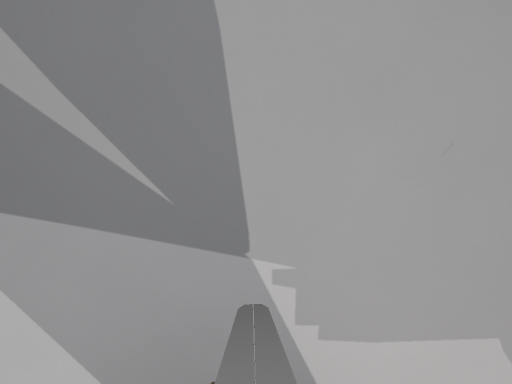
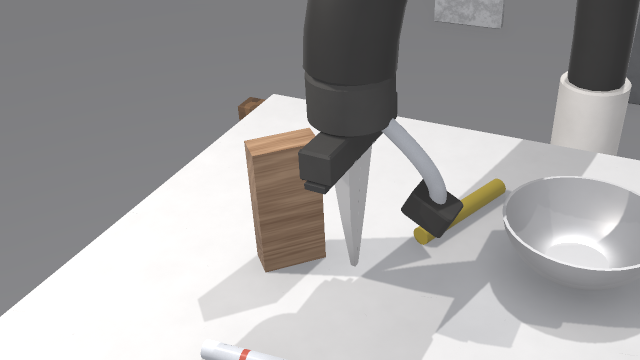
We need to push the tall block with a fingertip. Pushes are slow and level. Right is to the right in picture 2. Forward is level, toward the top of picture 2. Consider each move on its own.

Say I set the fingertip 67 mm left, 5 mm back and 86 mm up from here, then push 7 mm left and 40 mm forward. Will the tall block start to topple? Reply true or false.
true

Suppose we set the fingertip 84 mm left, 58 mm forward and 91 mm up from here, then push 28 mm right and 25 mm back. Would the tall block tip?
Yes
